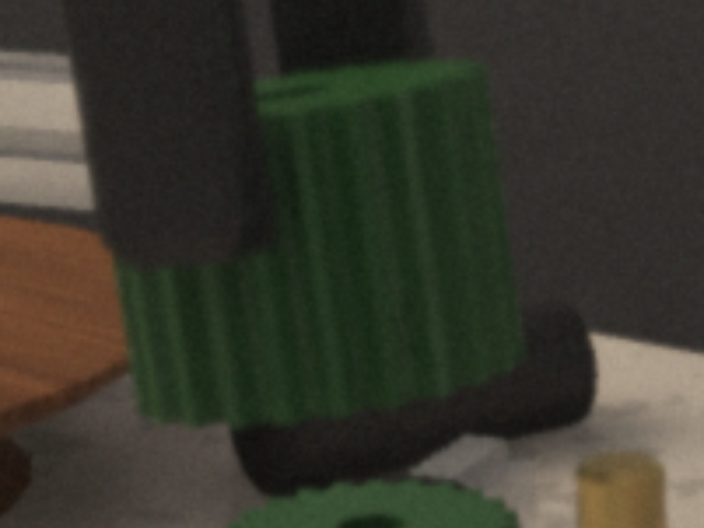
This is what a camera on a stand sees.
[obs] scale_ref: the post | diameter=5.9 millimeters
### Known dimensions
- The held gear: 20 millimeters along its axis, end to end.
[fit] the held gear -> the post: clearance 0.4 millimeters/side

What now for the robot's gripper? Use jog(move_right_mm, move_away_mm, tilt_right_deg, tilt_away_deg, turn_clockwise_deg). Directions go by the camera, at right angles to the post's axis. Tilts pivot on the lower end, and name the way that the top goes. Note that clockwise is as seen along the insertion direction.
jog(19.3, -15.9, 5, -5, 0)

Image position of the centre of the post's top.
(619, 461)

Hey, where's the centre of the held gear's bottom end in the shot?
(330, 381)

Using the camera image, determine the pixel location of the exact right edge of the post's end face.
(655, 459)

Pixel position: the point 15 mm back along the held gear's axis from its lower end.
(298, 168)

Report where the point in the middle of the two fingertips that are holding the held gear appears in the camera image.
(289, 214)

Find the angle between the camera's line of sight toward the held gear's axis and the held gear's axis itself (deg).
80

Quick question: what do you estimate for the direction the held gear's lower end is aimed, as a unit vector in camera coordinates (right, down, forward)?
[0.14, 0.95, 0.27]

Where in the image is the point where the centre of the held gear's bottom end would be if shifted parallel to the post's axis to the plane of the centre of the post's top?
(332, 407)
